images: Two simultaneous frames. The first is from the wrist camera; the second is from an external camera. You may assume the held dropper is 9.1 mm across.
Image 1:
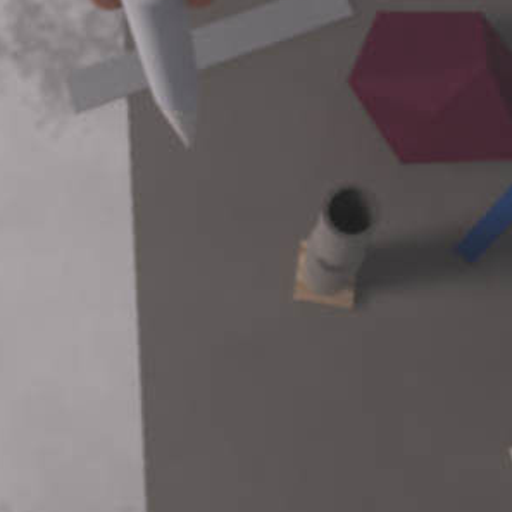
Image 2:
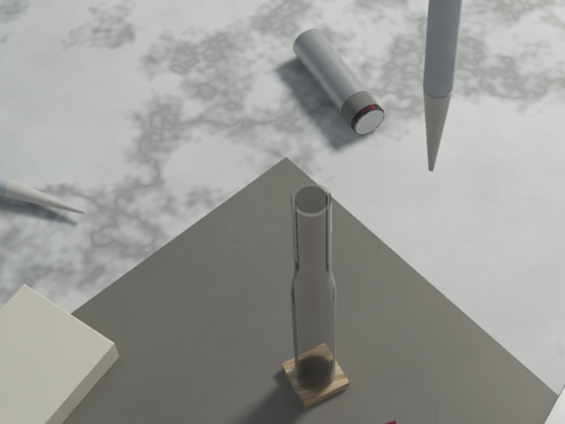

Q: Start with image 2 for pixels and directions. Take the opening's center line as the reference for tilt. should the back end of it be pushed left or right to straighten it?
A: right
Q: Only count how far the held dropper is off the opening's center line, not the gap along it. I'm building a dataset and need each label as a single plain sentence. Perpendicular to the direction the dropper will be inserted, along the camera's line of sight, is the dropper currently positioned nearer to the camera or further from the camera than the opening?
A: It is positioned further from the camera.
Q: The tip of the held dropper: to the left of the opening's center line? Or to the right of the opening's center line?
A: right
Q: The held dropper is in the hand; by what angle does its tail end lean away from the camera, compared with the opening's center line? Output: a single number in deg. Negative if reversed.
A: -1
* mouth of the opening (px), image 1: [351, 211]
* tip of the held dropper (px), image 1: [190, 143]
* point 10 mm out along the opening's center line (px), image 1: [354, 203]
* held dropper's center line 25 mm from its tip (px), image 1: [183, 115]
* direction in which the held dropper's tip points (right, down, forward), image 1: [-0.03, 0.30, 0.95]
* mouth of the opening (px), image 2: [311, 199]
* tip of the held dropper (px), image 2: [431, 169]
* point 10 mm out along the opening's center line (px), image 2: [310, 182]
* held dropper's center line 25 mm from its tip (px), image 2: [435, 123]
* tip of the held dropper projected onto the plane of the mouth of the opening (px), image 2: [430, 173]
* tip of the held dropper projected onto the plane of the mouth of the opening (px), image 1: [190, 146]
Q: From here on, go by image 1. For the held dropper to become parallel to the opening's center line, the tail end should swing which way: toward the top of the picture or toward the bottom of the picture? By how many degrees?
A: 0°
